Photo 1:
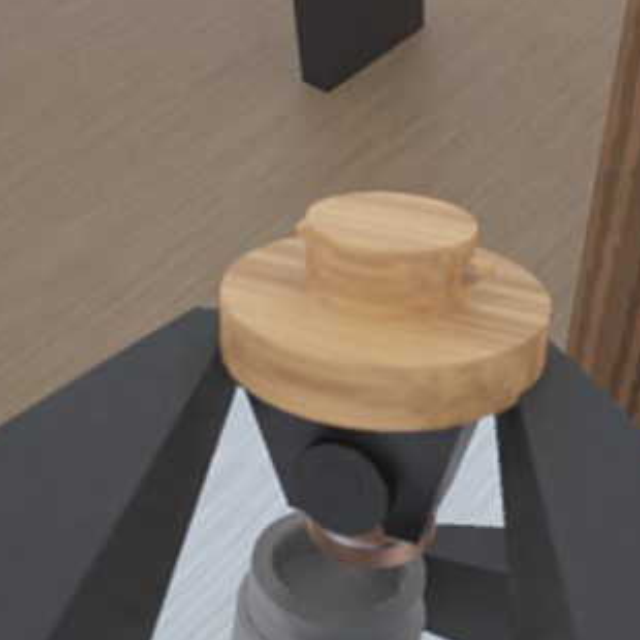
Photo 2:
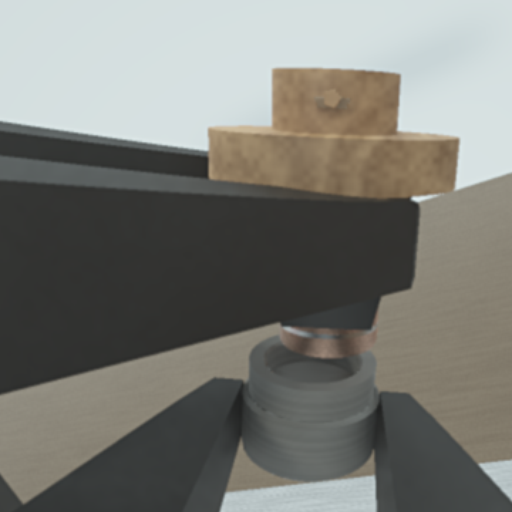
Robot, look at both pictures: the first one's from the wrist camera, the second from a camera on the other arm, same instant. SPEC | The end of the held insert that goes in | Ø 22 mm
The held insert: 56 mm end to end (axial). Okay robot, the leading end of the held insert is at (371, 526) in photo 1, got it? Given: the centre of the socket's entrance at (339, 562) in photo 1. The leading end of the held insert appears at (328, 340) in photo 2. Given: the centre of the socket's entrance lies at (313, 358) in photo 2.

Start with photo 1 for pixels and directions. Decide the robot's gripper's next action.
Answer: Swing the held insert's tail end 5.8° right, pivoting on its tip. Move the held insert 4 mm left and 2 mm closer to the camera. Then push it straight in.

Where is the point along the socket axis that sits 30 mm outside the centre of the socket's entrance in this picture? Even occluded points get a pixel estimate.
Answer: (366, 413)

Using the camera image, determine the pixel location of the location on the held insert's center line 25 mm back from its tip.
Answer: (379, 400)

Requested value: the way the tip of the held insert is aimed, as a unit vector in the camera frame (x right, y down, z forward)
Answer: [-0.08, 0.93, 0.36]

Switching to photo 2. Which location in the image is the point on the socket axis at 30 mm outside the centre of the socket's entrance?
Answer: (320, 235)

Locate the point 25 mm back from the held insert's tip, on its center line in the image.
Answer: (331, 230)

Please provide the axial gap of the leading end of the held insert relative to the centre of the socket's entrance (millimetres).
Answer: 7

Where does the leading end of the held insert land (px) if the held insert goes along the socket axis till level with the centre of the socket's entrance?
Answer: (326, 366)

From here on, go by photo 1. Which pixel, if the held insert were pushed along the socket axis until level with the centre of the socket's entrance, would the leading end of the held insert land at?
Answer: (365, 558)
